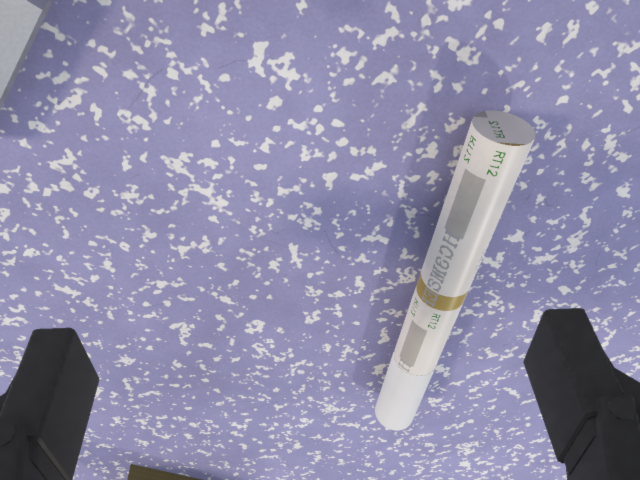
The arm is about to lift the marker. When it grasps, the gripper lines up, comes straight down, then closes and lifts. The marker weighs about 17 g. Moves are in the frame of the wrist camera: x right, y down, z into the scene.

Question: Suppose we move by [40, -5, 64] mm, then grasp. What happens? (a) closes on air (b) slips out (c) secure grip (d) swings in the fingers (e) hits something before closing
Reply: c

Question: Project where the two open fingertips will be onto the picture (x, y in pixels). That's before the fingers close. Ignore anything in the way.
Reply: [284, 303] and [581, 292]

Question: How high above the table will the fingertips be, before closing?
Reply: 5 mm

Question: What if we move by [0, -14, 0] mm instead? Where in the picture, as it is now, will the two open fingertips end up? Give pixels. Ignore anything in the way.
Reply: [88, 292] and [531, 276]

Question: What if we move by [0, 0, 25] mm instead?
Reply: [126, 336] and [498, 321]

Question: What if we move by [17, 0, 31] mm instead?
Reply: [195, 332] and [552, 318]

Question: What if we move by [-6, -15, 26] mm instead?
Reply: [106, 278] and [476, 265]
